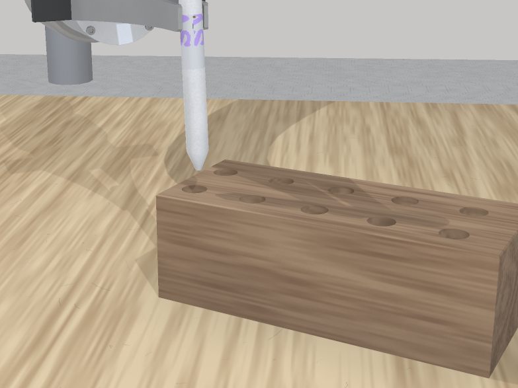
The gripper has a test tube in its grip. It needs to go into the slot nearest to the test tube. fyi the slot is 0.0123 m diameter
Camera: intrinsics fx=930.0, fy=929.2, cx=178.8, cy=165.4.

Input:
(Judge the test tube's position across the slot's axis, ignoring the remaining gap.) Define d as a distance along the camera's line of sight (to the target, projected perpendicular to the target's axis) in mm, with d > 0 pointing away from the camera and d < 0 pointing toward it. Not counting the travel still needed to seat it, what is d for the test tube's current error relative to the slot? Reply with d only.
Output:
-5.1

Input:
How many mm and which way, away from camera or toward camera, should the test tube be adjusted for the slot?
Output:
5.1 mm away from the camera.

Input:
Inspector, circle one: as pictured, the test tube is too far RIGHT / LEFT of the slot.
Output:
Right

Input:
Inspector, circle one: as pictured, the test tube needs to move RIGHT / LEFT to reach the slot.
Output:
Left

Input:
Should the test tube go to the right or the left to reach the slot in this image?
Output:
The left

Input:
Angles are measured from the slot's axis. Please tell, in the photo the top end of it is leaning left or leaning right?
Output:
left

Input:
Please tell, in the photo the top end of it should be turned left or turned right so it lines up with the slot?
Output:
right

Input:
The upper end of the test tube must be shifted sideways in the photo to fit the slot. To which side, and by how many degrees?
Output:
Right, 2°
